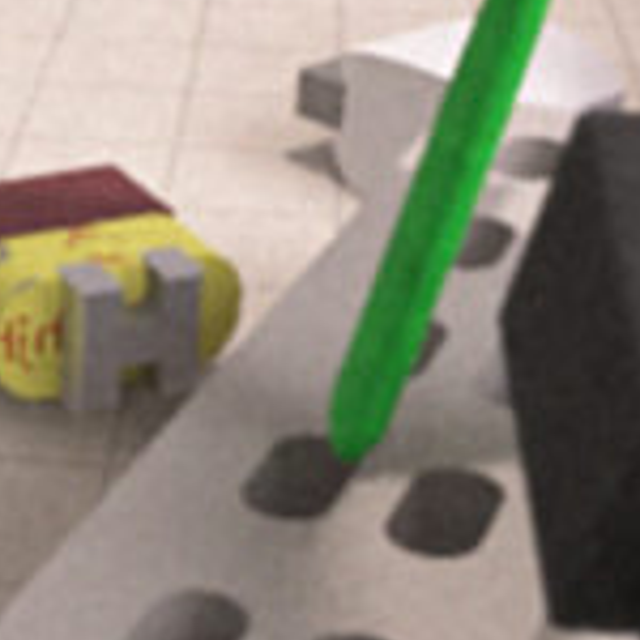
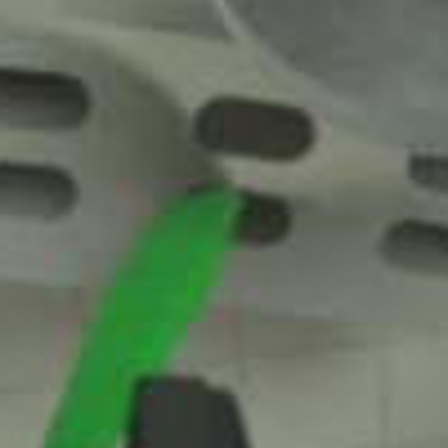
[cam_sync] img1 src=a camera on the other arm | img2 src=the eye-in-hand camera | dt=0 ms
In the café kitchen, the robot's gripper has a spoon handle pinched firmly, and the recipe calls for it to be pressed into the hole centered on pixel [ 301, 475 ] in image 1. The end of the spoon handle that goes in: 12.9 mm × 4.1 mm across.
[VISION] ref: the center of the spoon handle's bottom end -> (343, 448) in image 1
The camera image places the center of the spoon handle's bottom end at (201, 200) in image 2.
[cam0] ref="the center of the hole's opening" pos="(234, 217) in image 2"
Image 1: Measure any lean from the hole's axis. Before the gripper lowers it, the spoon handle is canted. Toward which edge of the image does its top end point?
Right
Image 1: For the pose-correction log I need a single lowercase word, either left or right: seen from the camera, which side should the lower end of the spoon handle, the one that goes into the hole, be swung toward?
right
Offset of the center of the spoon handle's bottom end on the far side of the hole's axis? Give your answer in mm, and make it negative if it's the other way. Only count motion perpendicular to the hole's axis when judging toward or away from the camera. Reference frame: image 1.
+4.8
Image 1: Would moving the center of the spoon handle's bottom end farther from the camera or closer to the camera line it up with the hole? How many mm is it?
closer, 4.8 mm
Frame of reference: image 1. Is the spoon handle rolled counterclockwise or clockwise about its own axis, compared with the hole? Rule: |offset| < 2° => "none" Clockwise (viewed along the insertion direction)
counterclockwise
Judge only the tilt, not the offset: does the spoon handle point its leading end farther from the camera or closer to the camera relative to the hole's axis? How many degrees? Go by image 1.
closer, 12°
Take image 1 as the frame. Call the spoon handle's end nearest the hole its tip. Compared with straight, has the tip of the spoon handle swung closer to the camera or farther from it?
closer
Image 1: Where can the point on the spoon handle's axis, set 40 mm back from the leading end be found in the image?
(484, 83)
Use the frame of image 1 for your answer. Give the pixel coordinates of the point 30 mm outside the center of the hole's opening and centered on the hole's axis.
(326, 206)
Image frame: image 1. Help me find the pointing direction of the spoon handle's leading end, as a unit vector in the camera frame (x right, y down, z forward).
[-0.29, 0.90, 0.32]
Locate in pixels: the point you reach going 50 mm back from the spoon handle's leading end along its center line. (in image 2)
(141, 321)
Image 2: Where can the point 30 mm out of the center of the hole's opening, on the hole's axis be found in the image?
(262, 331)
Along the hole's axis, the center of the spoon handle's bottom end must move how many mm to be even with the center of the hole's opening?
1.0 mm
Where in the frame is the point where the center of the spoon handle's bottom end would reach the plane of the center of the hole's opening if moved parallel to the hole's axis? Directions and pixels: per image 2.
(201, 197)
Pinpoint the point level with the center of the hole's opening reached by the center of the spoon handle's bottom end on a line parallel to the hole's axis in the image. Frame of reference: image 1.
(342, 456)
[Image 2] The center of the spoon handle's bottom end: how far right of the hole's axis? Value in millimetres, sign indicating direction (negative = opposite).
-4.2
